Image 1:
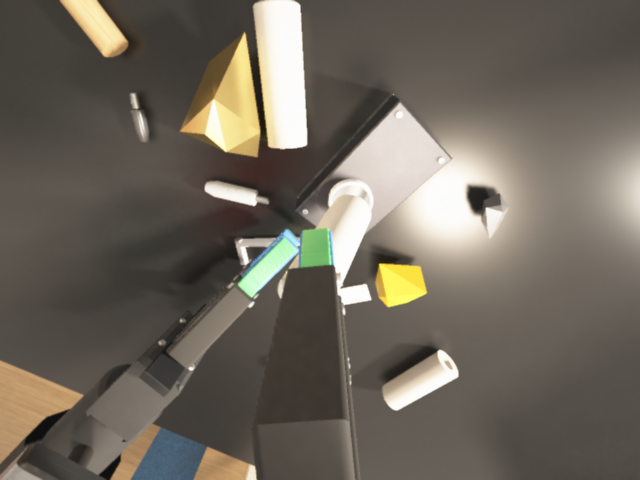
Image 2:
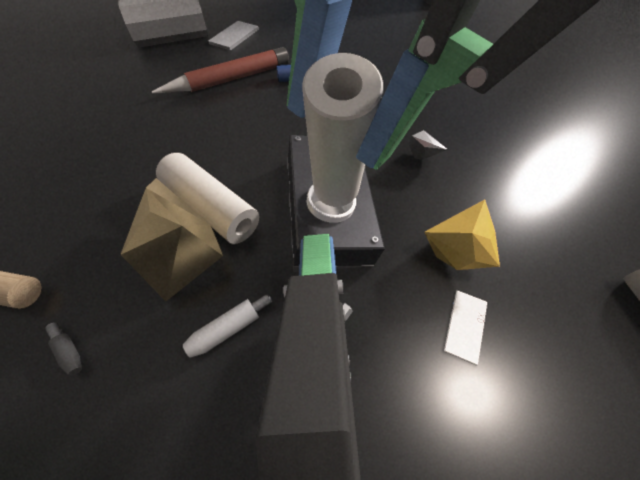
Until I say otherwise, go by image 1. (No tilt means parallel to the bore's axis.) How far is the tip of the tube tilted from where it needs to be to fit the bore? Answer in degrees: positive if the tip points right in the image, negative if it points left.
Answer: +21°
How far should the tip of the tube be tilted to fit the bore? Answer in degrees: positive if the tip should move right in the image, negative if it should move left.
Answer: -21°
